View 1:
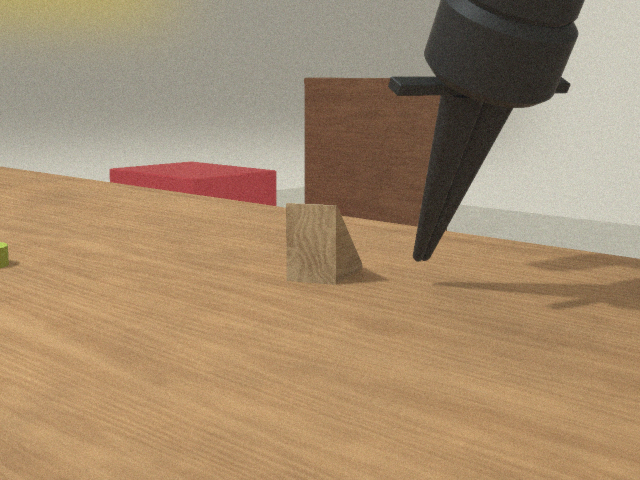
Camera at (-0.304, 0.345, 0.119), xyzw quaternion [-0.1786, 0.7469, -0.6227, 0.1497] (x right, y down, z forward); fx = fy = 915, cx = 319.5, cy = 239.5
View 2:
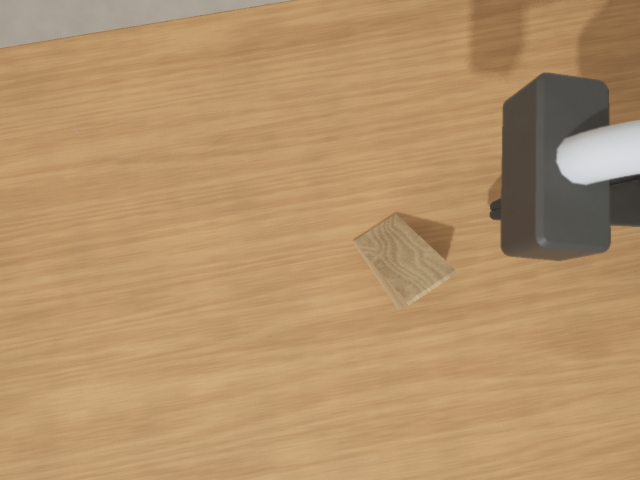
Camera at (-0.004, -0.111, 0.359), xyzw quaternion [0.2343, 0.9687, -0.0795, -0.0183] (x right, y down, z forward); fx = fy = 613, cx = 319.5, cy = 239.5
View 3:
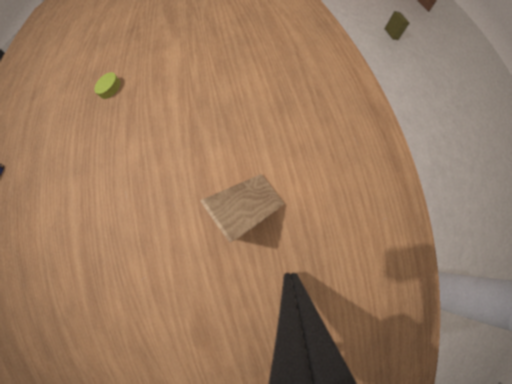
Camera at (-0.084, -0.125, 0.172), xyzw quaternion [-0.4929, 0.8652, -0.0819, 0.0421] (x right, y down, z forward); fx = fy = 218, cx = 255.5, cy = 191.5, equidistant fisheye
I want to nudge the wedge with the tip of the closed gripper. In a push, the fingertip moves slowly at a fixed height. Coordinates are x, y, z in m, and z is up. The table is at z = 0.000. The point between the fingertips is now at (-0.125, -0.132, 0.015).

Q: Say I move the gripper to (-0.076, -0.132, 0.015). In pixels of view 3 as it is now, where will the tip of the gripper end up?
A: (256, 217)

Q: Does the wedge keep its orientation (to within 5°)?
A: No.
